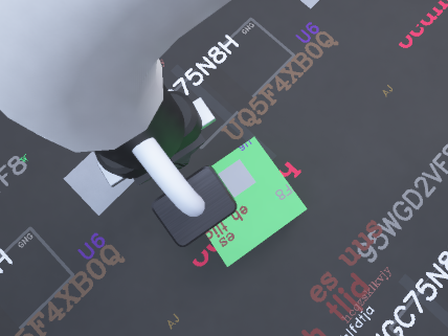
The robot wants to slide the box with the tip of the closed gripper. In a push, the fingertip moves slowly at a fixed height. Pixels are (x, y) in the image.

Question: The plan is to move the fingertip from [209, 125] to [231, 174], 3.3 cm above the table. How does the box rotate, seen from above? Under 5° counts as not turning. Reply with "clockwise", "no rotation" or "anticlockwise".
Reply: no rotation
